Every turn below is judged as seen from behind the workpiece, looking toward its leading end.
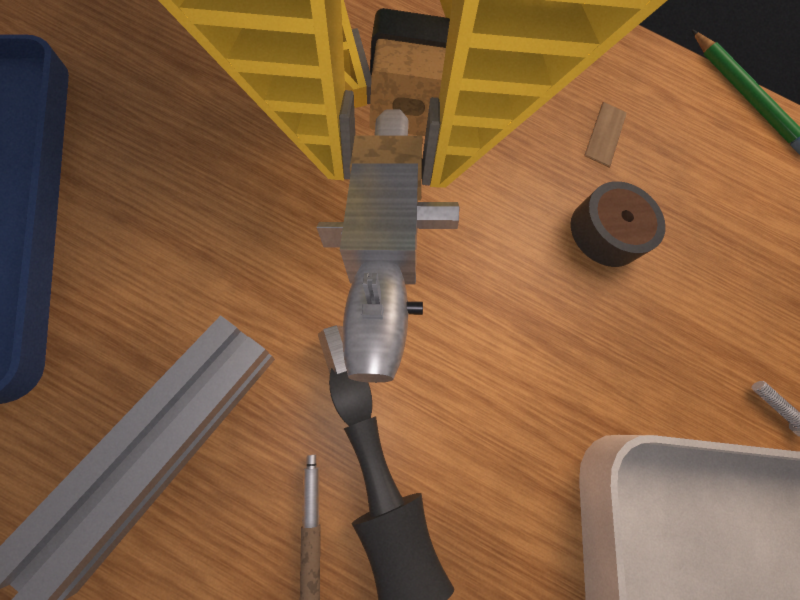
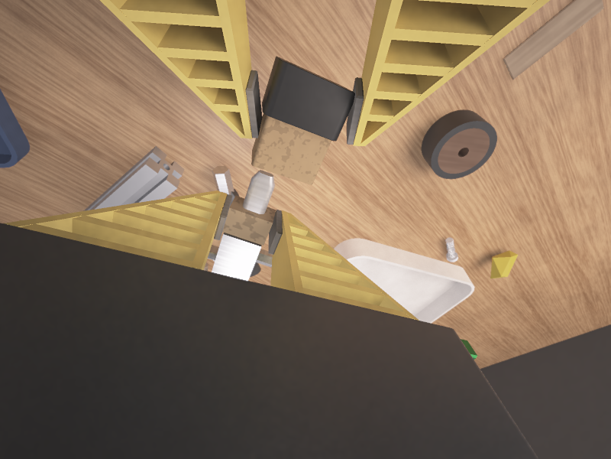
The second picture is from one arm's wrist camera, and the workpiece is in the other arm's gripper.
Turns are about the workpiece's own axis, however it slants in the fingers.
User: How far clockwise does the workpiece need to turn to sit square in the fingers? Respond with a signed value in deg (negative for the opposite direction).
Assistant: 5.8
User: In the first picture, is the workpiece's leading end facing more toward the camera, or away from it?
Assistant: Away
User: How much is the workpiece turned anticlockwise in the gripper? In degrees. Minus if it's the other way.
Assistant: 5.8
